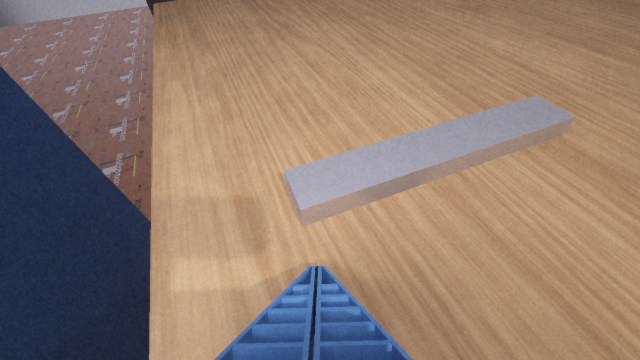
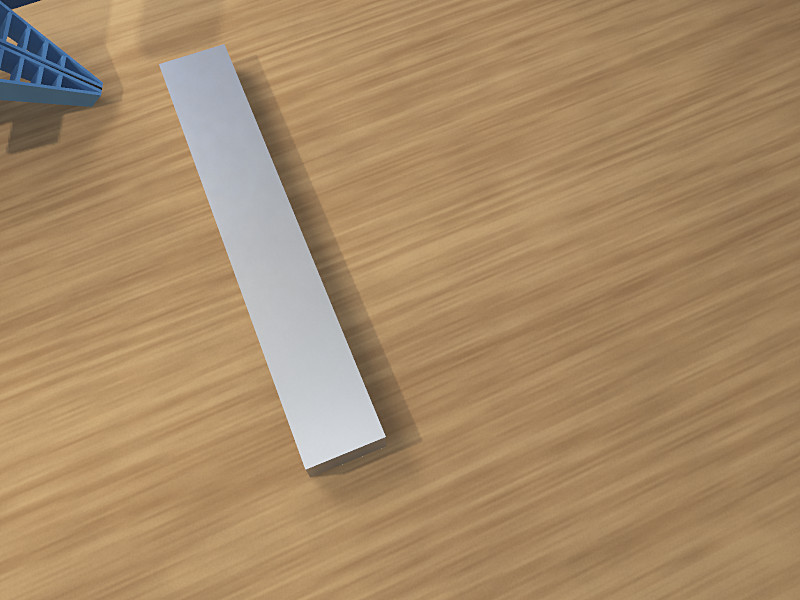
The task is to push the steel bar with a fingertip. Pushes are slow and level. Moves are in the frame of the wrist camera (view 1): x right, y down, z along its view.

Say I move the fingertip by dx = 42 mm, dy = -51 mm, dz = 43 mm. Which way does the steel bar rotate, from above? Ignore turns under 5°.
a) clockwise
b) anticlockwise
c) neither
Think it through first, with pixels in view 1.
The push goes from [317, 276] to [379, 178].
In view 1, it goes mostly up.
The center of mass is at [437, 151].
The push's line passes left of the center of mass.
Pushing up, left of the center of mass, turns it clockwise.
Answer: a
